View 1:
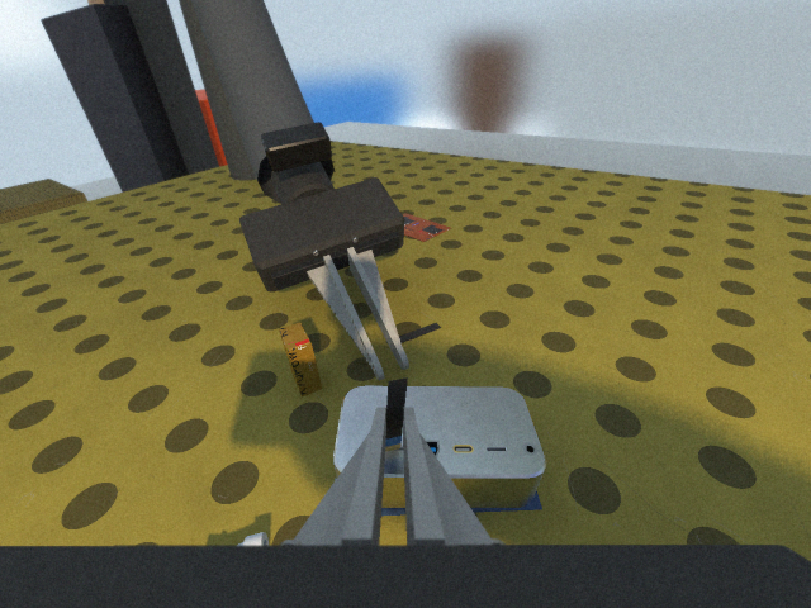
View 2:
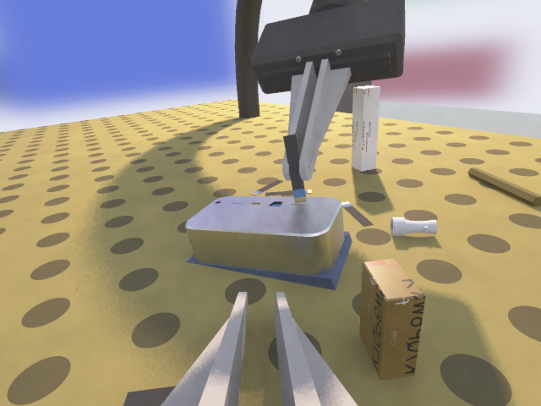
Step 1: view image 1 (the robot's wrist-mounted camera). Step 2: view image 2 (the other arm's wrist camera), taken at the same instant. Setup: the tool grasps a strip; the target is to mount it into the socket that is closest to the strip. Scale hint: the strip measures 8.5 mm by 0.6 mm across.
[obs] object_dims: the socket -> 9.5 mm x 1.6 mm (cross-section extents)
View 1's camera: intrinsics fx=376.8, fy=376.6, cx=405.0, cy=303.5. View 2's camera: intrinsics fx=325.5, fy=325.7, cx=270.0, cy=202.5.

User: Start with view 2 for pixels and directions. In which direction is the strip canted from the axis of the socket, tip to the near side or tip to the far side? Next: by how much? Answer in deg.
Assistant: 1° to the near side
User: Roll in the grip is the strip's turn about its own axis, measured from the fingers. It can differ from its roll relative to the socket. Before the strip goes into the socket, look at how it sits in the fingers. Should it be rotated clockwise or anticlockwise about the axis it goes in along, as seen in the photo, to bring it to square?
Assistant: It should be rotated clockwise.
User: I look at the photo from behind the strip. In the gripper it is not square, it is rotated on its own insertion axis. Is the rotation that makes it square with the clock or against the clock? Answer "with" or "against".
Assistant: with
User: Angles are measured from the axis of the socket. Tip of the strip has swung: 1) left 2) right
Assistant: 2
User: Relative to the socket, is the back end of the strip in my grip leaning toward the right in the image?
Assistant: No
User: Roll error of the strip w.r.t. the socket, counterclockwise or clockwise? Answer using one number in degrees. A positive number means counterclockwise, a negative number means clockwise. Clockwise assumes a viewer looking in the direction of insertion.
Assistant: 18
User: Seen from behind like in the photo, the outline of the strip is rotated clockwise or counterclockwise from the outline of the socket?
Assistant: counterclockwise
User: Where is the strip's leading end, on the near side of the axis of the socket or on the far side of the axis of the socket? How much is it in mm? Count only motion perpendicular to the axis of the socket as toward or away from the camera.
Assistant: 1 mm to the far side
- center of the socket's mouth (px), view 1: [395, 448]
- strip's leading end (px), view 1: [392, 449]
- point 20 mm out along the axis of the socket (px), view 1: [395, 422]
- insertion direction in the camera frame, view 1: [-0.02, 0.83, 0.56]
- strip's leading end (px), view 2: [300, 202]
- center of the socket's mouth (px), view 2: [298, 204]
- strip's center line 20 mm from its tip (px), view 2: [296, 175]
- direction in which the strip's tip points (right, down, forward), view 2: [0.19, 0.92, 0.35]
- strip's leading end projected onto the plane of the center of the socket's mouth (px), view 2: [301, 203]
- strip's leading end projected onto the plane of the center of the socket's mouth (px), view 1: [392, 451]
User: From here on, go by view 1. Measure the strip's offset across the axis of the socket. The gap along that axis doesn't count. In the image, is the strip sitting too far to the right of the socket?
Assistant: No
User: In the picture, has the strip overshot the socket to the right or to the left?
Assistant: It has overshot to the left.
